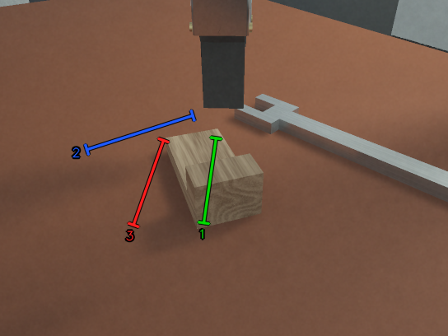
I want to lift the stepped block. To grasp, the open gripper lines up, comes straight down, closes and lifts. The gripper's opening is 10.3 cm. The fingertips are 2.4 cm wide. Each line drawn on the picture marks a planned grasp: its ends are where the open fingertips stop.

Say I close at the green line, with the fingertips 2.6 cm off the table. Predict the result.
It's held firmly, and lifts cleanly.
